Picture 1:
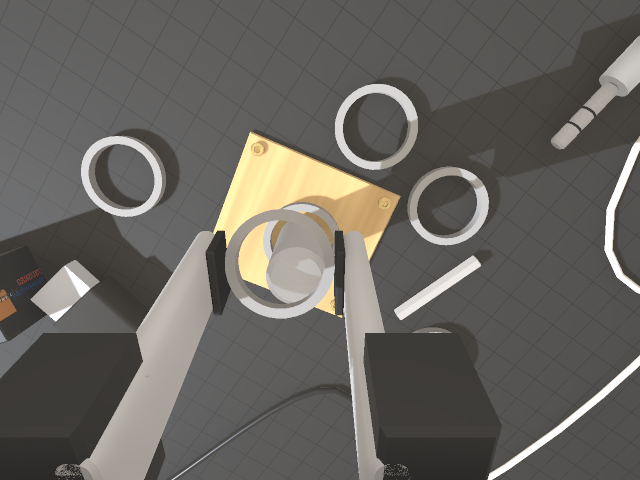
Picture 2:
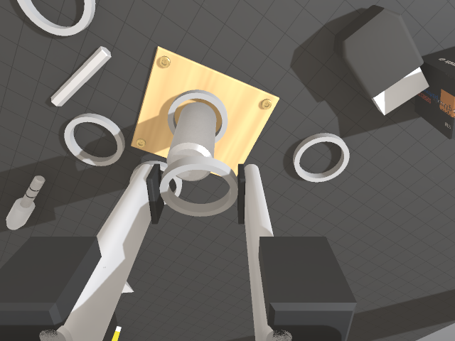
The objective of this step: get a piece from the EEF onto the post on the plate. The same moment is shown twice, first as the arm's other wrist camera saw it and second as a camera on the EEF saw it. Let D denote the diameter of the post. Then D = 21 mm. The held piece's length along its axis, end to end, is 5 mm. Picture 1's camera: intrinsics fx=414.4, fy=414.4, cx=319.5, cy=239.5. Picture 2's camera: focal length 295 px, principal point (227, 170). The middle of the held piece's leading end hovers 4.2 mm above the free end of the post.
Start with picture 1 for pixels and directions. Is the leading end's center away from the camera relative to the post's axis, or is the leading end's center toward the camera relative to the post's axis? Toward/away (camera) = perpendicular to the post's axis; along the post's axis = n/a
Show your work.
Picture 1: leading end at (281, 262), post at (296, 278)
Picture 2: leading end at (199, 184), post at (189, 165)
Let g be the gap along the axis, d the offset away from picture 1's camera, and s the offset to the right in picture 1
s ≈ -5.9 mm
In picture 1 it looks -4.6 mm out along the axis: 0.37 g + 0.93 d + 0.05 s = -4.6
In picture 2 it looks 7.5 mm out along the axis: 0.57 g - 0.82 d + 0.01 s = 7.5
Solving: g = 4.2 mm, d = -6.3 mm
So: Toward
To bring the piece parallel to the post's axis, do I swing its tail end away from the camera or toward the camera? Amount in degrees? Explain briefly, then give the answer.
If it were straight, the piece would be seen about 20° from end-on
It's seen about 12° from end-on
Its tail end leans 20 - 12 = 8° toward the camera, so its leading end points away from the camera
So: Away, 8 degrees
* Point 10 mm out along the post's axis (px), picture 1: (294, 290)
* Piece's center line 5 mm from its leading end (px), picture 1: (279, 265)
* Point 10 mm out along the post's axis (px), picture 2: (187, 178)
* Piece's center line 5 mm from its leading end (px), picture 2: (199, 192)
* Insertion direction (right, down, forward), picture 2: [0.00, -0.58, 0.82]
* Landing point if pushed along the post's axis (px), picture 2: (200, 178)
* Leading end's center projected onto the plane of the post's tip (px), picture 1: (282, 258)
